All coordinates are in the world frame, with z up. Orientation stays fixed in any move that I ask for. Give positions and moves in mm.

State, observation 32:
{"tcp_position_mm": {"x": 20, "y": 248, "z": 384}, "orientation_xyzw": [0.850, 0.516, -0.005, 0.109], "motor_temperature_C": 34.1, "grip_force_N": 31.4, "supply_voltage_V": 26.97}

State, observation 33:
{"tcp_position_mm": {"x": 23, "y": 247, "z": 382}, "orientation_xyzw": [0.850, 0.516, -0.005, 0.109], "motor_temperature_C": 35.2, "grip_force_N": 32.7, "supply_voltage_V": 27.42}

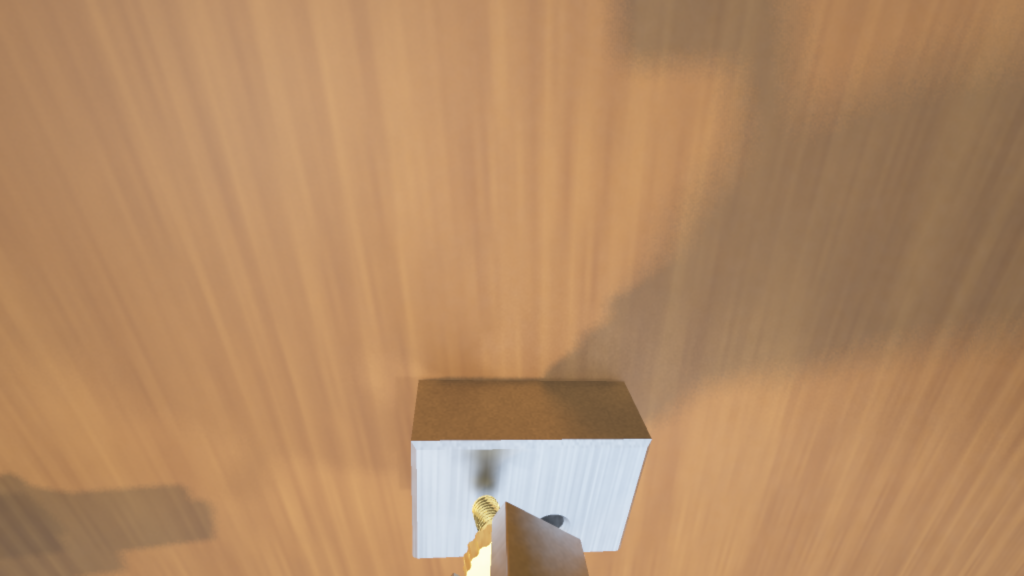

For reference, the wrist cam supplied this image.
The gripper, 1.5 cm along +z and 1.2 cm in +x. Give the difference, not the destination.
{"x": 12, "y": 0, "z": 15}

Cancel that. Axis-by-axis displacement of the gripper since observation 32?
{"x": 3, "y": -1, "z": -2}

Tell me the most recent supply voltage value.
27.42 V
